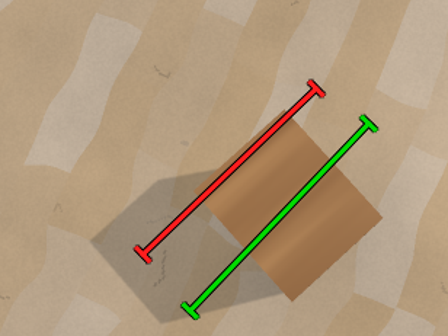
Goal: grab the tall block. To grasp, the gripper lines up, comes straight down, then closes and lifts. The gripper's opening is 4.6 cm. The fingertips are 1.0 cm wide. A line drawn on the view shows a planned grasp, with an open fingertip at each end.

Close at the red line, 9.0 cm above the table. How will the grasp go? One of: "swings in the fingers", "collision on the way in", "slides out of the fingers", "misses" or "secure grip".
secure grip
